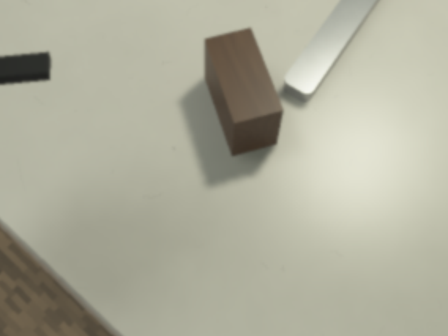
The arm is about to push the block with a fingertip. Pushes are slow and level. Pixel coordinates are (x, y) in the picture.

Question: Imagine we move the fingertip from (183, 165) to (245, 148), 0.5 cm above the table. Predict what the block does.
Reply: It slides, and turns counterclockwise by about 40° (seen from above).
